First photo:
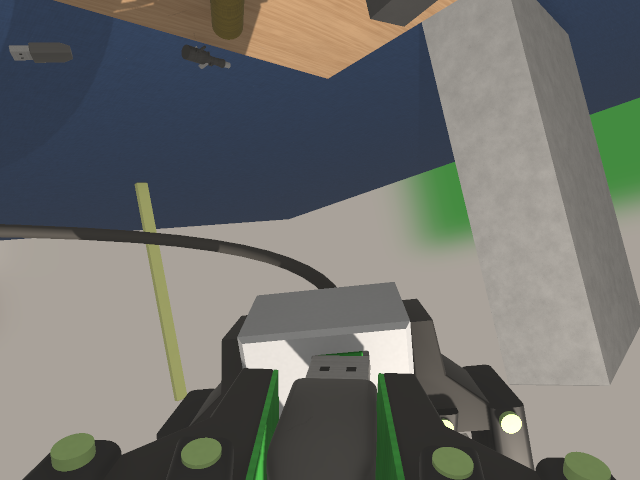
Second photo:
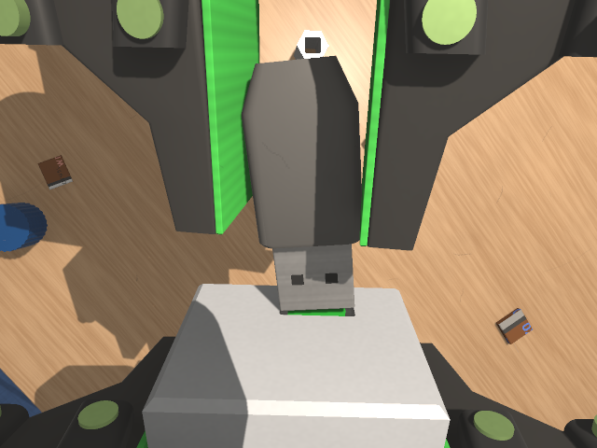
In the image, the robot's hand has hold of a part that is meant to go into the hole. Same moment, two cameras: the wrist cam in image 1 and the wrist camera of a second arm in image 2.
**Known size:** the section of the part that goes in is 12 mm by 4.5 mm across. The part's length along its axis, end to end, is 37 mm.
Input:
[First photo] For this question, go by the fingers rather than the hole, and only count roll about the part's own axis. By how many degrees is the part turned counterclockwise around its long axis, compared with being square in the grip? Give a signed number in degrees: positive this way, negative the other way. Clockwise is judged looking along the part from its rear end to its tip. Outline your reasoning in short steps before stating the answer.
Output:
Across its tip, its midline runs from (313, 364) to (370, 365)
Square in the fingers, that would run from (313, 362) to (370, 367)
So it's rolled about 5° counterclockwise
=> +5
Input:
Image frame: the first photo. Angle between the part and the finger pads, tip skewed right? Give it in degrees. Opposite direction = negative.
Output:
+7
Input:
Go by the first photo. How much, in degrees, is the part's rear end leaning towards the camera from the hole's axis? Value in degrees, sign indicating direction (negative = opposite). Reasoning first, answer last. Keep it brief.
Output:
Tip at (341, 364)
30 mm back along its center line: (320, 468)
If it were straight, that would be at (344, 471)
The difference has a component of 2.4 px towards the camera
At about 5.84 px/mm, that's 2.4 / 5.84 = 0.4 mm
Its rear end leans asin(0.4 / 30) = 1° that way, so its tip points away from the camera
=> +1
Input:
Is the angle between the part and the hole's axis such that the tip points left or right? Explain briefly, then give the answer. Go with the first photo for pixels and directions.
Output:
Tip at (341, 364)
30 mm back along its center line: (320, 468)
If it were straight, that would be at (344, 471)
The difference has a component of 23.8 px left
At about 6.89 px/mm, that's 23.8 / 6.89 = 3.5 mm
Its rear end leans asin(3.5 / 30) = 7° that way, so its tip points right
=> Right
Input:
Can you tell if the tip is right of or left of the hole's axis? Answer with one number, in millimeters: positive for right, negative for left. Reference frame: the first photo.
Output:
+0.1
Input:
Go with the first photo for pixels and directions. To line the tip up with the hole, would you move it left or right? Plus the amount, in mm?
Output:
Left, 0.1 mm
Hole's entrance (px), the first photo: (341, 363)
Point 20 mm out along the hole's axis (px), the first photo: (342, 423)
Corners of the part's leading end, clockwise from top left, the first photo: (312, 354), (369, 355), (370, 375), (314, 374)
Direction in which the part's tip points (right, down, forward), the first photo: [0.15, -0.23, 0.96]
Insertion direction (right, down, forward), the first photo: [0.03, -0.24, 0.97]
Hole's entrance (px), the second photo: (316, 307)
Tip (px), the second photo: (317, 302)
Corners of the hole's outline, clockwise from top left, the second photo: (280, 298), (352, 300), (355, 316), (279, 314)
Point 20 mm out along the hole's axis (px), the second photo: (322, 192)
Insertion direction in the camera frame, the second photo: [-0.02, 0.92, 0.39]
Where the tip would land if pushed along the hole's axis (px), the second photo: (317, 307)
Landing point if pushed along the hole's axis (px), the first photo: (341, 362)
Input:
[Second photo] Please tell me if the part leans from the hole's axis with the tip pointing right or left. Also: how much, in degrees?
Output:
Right, 7°
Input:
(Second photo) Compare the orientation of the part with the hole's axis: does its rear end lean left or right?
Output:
Left
